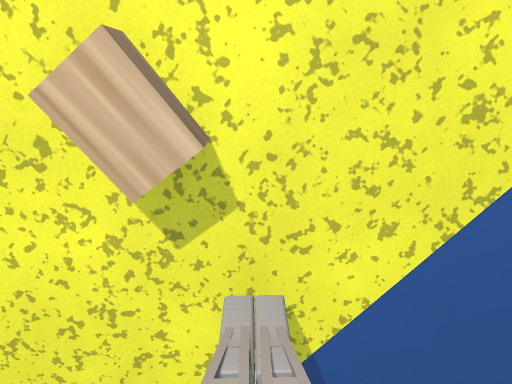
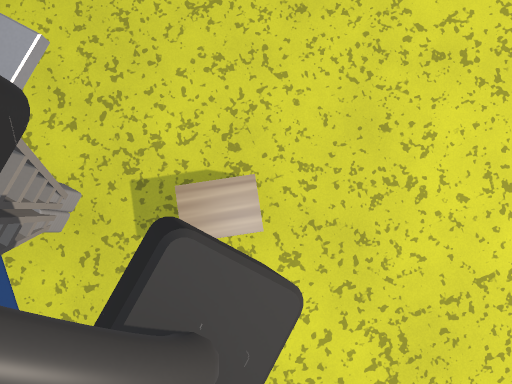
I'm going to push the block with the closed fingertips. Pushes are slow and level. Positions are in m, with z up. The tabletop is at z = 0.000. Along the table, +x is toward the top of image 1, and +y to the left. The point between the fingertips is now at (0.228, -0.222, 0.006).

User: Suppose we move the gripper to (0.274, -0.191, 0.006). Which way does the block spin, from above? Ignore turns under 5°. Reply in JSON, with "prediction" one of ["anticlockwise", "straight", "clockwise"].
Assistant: {"prediction": "clockwise"}
